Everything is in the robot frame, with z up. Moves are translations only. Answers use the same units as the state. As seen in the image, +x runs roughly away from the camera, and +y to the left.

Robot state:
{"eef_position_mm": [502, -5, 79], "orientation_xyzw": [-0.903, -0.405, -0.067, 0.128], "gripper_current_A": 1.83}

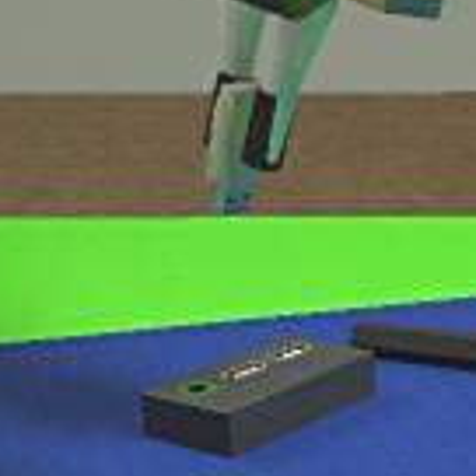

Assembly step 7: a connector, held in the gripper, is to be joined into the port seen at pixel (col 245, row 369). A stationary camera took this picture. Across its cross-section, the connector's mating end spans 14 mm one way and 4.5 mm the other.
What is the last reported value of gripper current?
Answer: 1.83 A
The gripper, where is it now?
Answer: [502, -5, 79]
